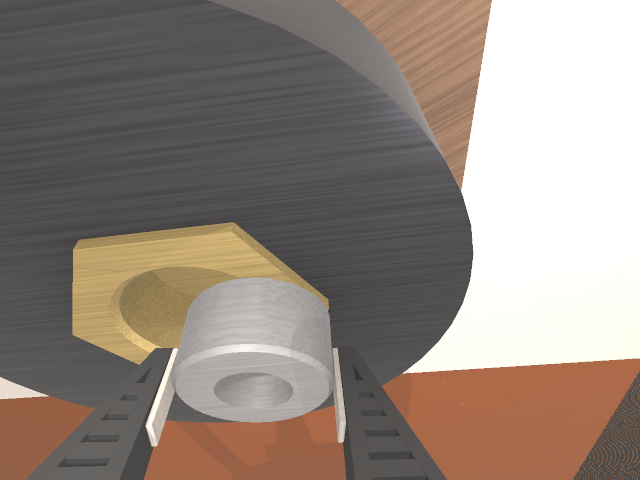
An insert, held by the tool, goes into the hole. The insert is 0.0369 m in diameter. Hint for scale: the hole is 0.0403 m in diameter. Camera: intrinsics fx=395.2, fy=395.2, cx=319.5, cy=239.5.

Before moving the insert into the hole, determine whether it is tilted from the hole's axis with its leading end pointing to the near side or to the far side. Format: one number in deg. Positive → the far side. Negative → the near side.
0
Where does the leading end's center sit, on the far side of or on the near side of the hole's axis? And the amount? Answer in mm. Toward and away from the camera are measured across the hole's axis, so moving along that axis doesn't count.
near side, 4.2 mm
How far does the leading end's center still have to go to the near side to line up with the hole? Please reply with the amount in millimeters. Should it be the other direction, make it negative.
-4.2
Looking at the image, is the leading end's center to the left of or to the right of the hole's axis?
right
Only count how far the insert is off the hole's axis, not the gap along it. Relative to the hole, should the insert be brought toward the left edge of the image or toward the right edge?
It should be brought toward the left edge.
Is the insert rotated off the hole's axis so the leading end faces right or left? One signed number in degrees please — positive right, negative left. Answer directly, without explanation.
0
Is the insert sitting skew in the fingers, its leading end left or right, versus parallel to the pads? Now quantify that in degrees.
0°
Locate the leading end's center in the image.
(259, 323)
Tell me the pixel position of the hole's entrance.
(198, 322)
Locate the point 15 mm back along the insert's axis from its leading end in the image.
(255, 377)
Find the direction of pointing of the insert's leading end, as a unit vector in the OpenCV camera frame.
[-0.03, -0.69, 0.72]
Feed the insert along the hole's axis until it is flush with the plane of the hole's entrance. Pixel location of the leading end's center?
(260, 320)
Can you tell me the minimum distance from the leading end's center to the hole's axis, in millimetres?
16.4 mm
